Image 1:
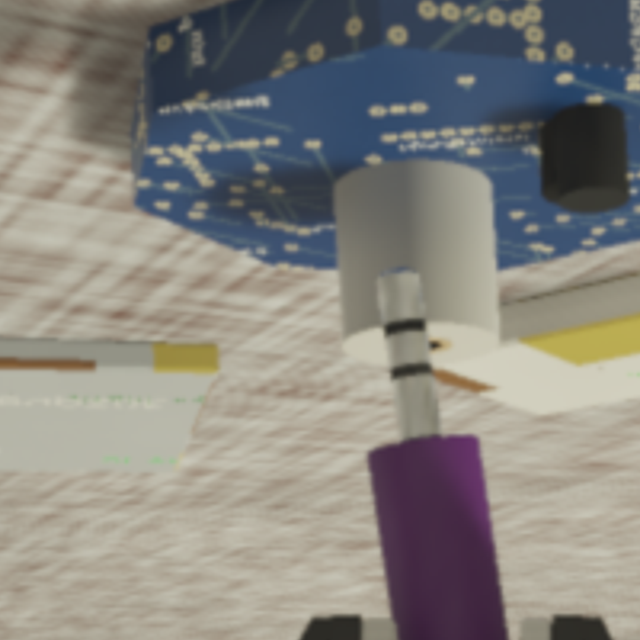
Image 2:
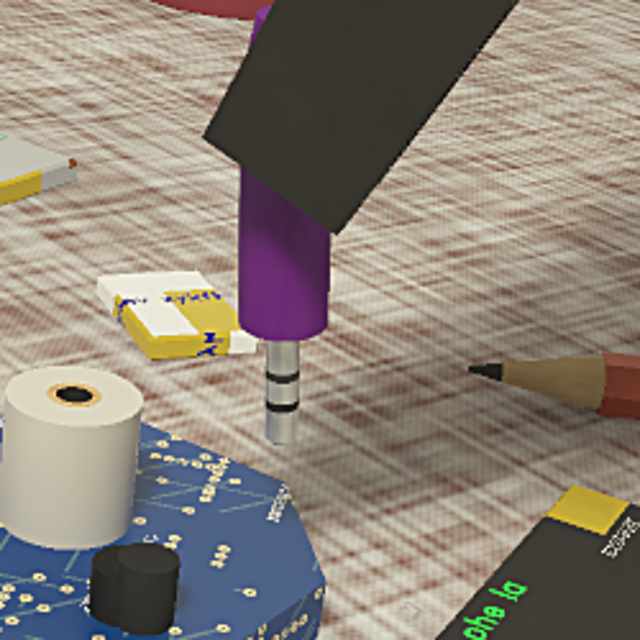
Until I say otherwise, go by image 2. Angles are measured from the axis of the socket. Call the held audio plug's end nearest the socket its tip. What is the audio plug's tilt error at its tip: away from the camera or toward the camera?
The tip is off by 3.8° away from the camera.

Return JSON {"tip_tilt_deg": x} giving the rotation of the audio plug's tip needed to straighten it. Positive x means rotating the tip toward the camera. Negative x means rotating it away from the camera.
{"tip_tilt_deg": 3.8}

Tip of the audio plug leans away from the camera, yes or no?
Yes

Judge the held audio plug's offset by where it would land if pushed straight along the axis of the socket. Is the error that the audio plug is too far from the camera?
No

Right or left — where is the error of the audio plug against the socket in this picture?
Right

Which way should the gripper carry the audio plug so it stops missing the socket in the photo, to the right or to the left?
It should carry it to the left.

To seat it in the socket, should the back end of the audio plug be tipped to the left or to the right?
right

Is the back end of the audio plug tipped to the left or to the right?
left
